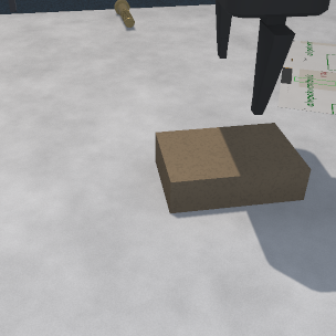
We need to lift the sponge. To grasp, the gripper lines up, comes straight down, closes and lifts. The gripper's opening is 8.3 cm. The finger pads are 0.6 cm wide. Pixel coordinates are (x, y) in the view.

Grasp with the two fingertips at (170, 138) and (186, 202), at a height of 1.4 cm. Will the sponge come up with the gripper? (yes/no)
yes
